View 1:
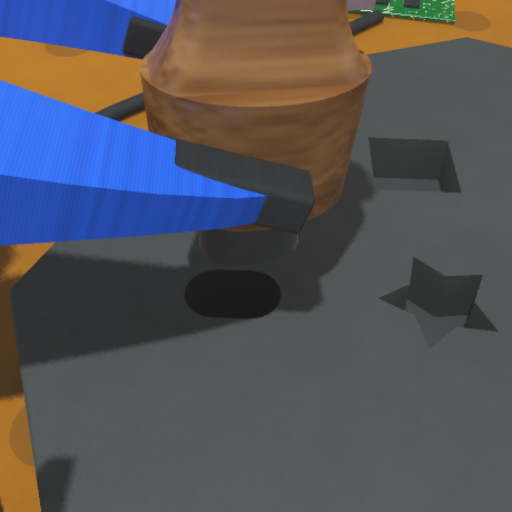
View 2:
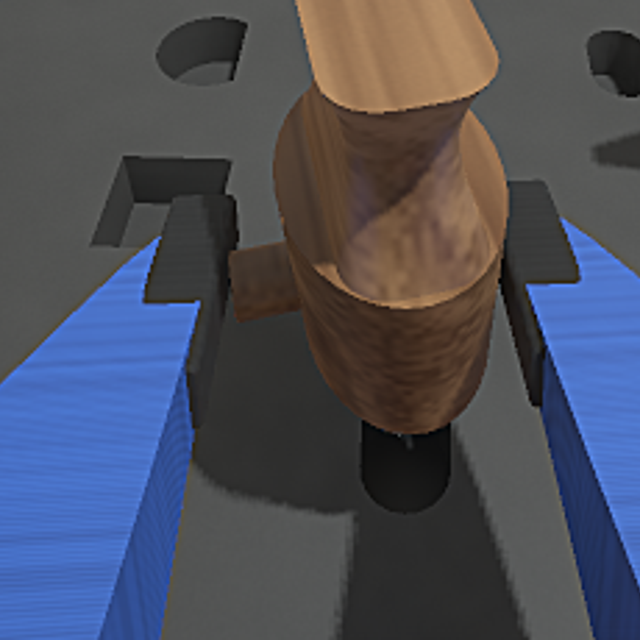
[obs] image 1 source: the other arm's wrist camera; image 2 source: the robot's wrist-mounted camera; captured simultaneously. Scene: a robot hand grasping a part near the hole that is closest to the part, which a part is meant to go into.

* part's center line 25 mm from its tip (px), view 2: [392, 269]
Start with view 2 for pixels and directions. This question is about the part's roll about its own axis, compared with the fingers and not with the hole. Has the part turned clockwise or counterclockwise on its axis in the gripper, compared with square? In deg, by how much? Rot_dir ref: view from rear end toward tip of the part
10 degrees counterclockwise
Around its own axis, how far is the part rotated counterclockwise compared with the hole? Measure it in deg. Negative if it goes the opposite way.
15
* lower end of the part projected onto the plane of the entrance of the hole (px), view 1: [248, 288]
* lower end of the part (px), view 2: [397, 370]
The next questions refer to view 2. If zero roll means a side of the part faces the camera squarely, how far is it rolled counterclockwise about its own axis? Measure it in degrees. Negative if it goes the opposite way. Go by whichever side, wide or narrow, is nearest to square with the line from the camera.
11
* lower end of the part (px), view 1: [249, 243]
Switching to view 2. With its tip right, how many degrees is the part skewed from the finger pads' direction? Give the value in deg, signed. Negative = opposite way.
2
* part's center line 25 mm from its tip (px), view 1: [254, 152]
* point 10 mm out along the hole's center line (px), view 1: [232, 264]
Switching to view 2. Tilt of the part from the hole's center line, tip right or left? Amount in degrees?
3 degrees right
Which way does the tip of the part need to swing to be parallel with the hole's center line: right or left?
left
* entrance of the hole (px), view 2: [406, 441]
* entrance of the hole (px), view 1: [233, 293]
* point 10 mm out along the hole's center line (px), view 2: [407, 410]
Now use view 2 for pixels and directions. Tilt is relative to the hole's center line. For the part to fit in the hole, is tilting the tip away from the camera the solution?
Yes
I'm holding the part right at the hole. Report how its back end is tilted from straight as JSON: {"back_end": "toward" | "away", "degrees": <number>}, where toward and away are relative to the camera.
{"back_end": "away", "degrees": 2}
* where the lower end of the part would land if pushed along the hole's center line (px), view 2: [396, 420]
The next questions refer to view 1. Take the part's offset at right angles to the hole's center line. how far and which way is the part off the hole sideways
3.7 mm right
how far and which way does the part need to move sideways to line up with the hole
3.7 mm left
